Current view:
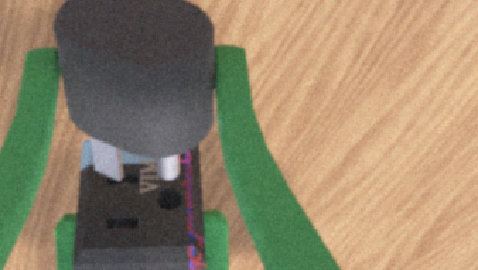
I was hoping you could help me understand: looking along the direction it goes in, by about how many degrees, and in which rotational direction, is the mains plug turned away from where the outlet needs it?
30° clockwise

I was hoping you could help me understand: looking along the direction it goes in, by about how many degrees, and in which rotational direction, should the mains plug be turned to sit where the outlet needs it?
30° counterclockwise

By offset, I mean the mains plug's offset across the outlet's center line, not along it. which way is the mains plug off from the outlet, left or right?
right

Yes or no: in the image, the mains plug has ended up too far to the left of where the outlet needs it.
No

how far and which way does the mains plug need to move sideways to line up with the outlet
0.7 mm left

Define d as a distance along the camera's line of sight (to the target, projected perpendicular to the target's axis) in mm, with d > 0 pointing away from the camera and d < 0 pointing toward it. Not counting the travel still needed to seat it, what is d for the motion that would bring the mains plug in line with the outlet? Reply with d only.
2.7

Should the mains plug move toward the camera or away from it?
away
